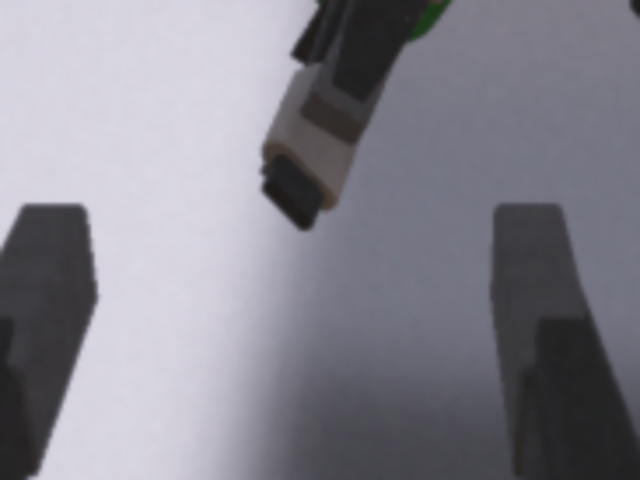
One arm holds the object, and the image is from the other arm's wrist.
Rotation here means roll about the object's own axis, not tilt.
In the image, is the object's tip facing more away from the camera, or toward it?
Toward
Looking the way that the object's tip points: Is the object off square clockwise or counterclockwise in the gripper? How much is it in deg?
Counterclockwise, 22°
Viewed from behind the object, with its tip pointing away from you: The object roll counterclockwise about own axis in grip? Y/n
Yes
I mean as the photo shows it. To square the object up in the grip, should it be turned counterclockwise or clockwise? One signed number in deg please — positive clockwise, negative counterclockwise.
-22
